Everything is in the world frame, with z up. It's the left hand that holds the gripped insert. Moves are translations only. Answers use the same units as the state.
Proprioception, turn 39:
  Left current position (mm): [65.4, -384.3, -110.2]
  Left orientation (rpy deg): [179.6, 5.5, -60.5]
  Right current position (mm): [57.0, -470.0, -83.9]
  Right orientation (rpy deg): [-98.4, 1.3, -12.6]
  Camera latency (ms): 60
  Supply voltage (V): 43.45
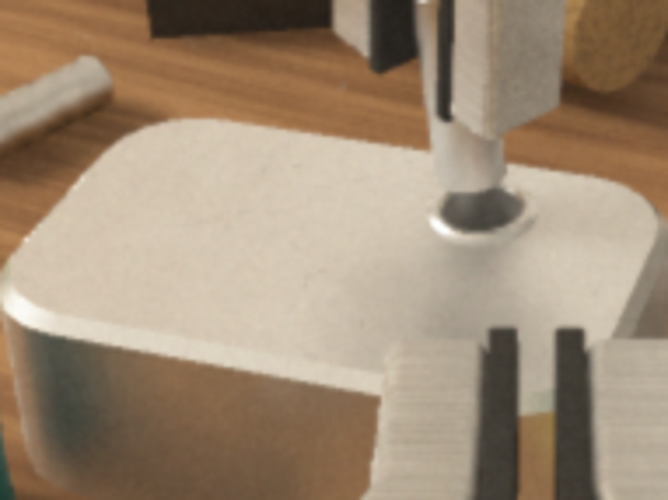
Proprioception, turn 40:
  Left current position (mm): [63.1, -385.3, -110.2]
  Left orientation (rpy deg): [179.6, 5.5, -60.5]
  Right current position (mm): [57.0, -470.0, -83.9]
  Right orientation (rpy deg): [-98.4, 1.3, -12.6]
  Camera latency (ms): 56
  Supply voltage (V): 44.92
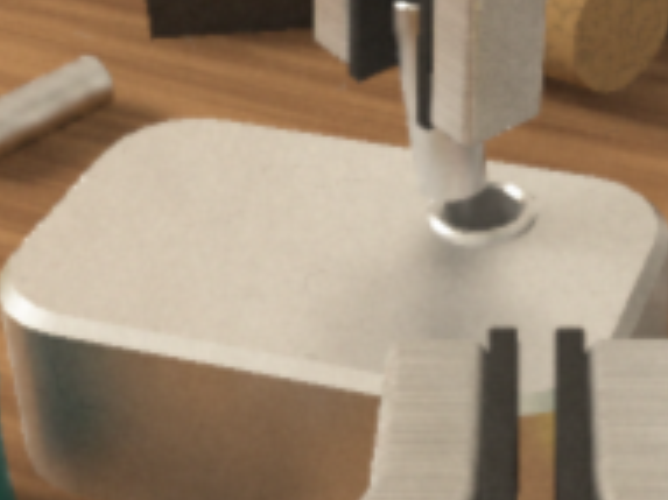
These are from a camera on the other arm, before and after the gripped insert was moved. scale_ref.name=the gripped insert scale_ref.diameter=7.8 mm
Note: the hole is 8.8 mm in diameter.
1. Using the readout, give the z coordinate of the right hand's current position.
-83.9 mm
